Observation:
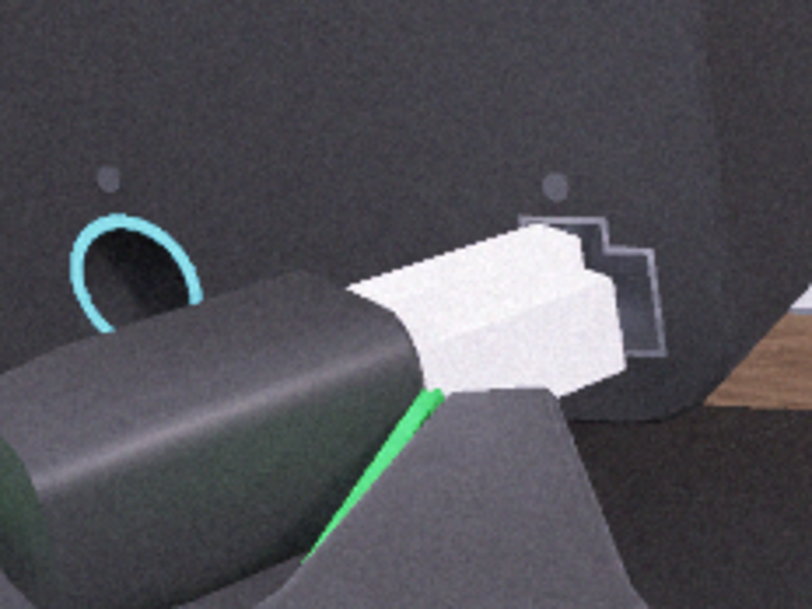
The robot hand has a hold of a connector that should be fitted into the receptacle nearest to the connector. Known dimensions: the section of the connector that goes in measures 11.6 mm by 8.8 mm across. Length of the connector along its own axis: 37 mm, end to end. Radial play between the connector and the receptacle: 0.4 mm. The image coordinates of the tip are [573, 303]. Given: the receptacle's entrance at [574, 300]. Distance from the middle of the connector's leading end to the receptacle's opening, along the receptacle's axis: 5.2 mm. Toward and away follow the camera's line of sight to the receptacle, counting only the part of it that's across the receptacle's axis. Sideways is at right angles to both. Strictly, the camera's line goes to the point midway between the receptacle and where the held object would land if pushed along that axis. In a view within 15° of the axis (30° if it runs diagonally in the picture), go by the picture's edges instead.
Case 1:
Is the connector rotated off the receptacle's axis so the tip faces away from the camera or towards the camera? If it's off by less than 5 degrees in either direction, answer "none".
Towards
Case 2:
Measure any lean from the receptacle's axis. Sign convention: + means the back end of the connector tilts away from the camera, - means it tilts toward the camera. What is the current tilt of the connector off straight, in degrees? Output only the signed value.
+26
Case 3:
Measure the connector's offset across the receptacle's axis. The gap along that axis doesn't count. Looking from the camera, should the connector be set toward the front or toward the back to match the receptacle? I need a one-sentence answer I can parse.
It should be set toward the back.
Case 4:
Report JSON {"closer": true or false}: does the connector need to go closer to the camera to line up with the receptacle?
{"closer": false}
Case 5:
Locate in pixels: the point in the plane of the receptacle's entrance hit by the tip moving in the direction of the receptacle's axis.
[605, 277]
